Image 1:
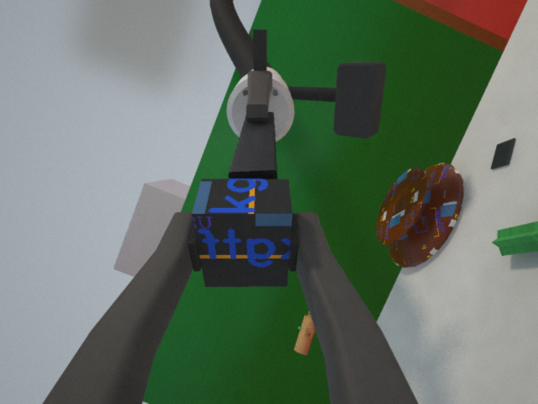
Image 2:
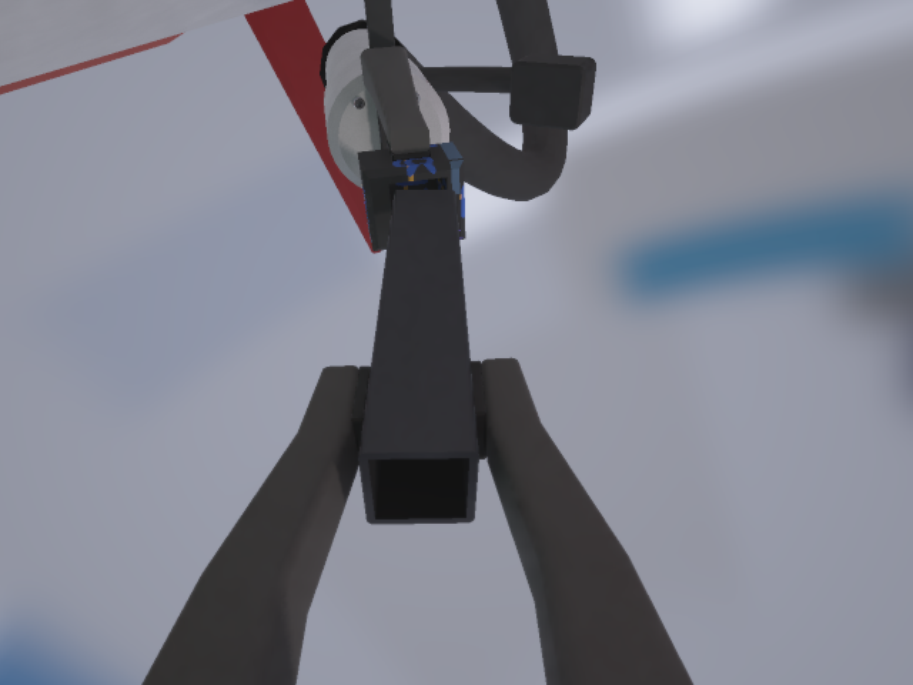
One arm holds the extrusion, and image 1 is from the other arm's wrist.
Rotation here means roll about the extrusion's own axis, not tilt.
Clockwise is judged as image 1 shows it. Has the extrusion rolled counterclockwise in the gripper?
yes
